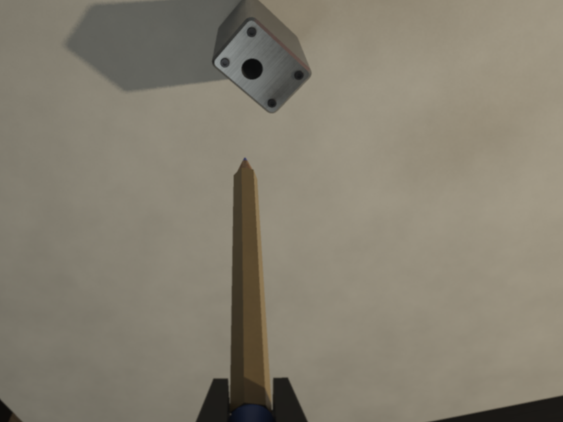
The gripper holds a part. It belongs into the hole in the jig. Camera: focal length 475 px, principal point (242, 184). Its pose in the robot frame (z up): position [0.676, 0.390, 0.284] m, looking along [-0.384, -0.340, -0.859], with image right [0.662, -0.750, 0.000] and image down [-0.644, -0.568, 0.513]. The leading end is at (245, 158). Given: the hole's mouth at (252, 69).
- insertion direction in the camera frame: [0.00, -0.51, 0.86]
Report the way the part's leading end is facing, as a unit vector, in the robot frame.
[0.02, 0.03, -1.00]
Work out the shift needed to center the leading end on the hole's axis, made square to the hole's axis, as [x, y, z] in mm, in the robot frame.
[22.0, 14.8, 0.0]
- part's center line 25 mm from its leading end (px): (245, 190)
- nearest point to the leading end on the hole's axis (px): (253, 100)
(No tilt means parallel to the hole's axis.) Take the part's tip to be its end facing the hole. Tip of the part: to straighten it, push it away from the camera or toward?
Away
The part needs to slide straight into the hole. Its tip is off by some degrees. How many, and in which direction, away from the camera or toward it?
2 degrees, toward the camera.
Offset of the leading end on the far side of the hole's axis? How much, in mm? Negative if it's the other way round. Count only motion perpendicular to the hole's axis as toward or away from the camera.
26.1
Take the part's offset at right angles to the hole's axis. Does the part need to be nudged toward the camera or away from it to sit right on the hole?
Toward it
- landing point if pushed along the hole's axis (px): (244, 120)
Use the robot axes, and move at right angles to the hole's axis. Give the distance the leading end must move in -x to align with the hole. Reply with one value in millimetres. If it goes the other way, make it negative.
-22.0
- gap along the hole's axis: 40.7 mm
